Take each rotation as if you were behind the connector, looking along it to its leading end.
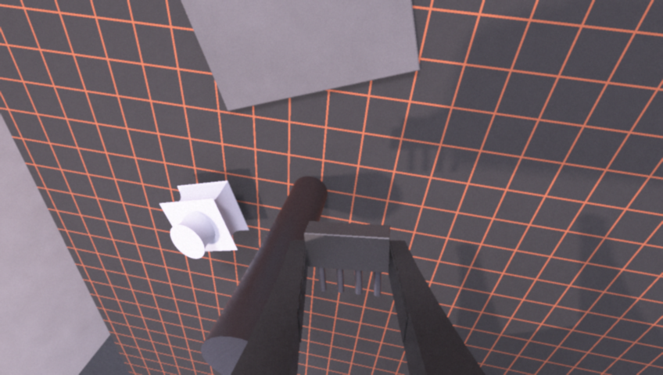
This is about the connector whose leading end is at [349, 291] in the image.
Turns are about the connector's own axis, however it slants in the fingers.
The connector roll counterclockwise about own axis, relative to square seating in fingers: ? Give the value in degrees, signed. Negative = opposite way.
-10

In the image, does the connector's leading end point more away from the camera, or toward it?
away

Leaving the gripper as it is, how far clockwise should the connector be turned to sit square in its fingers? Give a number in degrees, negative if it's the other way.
-10
